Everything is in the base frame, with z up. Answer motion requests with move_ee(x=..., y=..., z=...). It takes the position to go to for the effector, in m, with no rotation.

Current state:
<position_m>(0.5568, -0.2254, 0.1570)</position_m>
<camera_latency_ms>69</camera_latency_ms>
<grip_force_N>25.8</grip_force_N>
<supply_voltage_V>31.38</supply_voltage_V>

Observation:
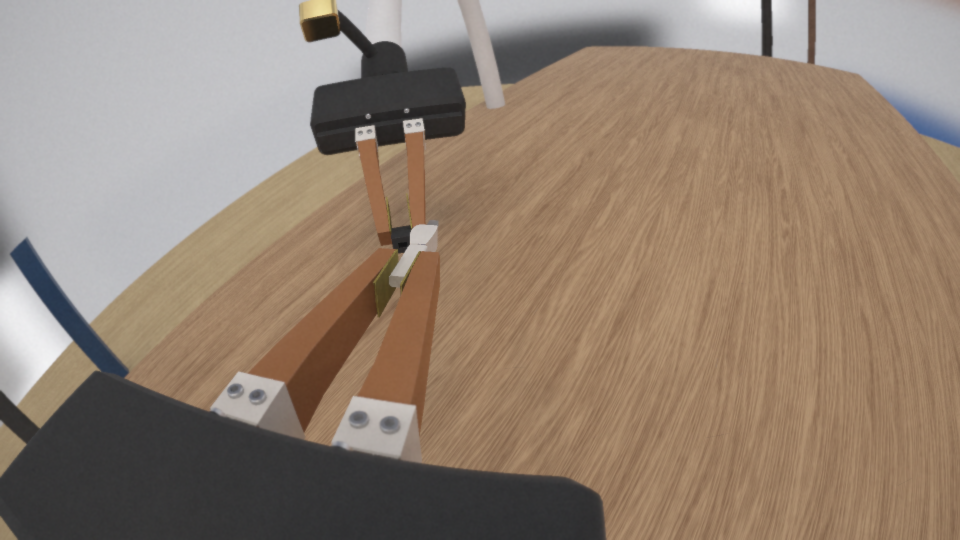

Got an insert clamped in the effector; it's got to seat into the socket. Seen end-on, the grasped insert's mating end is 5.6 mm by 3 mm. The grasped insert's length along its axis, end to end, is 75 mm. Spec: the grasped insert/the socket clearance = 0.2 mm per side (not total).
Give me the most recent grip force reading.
25.8 N
